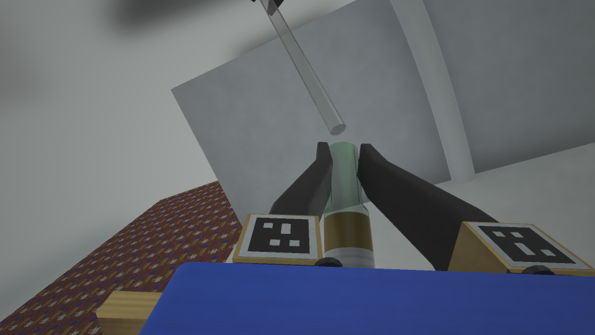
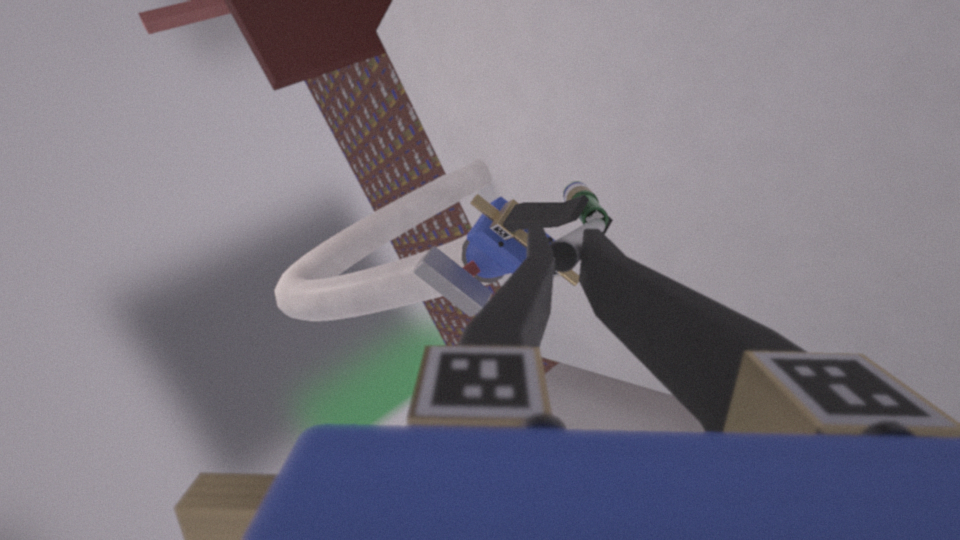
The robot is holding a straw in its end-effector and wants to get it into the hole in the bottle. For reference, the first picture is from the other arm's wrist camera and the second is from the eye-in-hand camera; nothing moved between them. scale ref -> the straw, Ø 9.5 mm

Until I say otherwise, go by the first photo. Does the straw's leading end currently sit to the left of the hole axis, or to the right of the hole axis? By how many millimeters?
left, 1 mm

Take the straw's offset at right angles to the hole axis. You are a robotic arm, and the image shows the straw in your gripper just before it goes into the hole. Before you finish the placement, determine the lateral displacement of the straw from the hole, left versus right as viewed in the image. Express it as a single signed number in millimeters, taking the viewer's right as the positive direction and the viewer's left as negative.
-1 mm

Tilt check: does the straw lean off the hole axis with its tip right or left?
right

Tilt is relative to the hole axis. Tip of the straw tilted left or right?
Right
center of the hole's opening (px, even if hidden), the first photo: x=341, y=151
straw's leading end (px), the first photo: x=338, y=129
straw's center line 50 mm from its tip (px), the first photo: x=306, y=71
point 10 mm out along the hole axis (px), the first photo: x=340, y=136
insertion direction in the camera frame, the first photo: [-0.03, 0.84, -0.55]
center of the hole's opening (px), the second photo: x=595, y=219
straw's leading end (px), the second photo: x=596, y=226
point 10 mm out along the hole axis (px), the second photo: x=598, y=224
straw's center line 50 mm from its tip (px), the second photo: x=590, y=231
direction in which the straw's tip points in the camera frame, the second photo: [0.31, -0.15, 0.94]
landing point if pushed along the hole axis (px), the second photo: x=592, y=219
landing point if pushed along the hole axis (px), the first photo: x=339, y=149

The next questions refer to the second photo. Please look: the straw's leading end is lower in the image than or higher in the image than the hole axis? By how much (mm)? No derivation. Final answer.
0 mm
